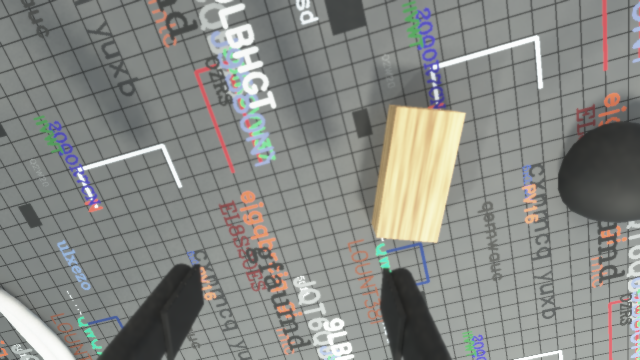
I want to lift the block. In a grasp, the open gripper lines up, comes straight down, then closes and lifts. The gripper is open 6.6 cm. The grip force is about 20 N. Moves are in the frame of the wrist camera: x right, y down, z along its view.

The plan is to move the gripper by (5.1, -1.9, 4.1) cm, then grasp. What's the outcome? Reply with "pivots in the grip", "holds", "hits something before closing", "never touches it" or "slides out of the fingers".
holds

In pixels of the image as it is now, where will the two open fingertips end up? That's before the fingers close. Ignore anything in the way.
(335, 217) and (466, 220)

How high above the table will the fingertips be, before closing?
0.2 cm
